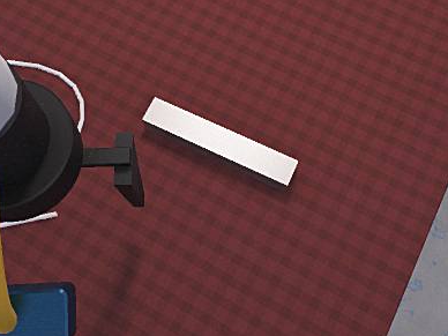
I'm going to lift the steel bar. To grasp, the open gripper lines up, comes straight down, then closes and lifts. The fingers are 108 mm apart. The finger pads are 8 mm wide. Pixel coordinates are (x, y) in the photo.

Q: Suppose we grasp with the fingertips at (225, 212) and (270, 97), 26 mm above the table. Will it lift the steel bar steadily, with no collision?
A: No.
